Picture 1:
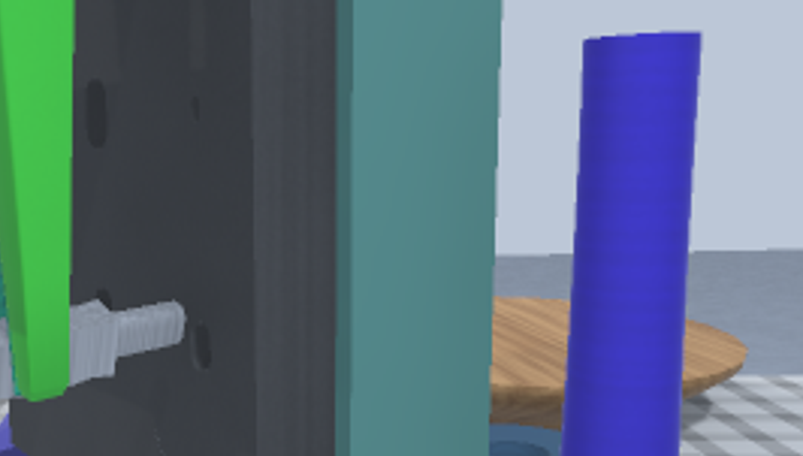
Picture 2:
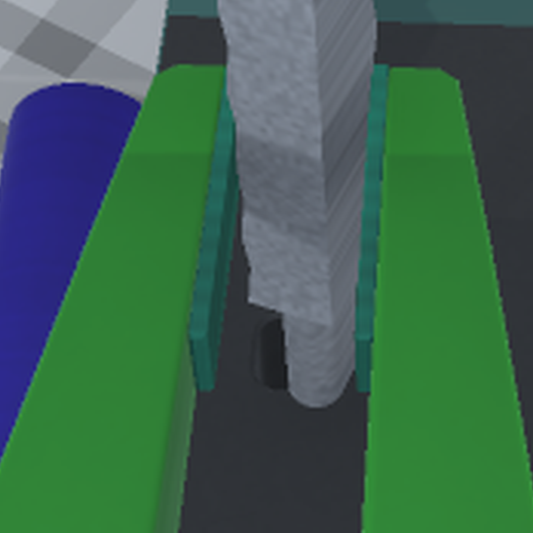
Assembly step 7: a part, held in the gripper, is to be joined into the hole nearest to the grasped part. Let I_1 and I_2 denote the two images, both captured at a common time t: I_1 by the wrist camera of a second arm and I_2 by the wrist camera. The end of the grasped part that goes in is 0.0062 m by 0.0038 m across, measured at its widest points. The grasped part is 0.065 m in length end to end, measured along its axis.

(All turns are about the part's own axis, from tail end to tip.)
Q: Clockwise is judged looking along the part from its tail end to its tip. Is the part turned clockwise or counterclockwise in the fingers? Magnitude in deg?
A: Clockwise, 20 degrees
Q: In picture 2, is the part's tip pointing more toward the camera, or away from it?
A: Away
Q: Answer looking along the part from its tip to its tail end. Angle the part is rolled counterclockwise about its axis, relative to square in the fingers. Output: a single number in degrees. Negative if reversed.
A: +20
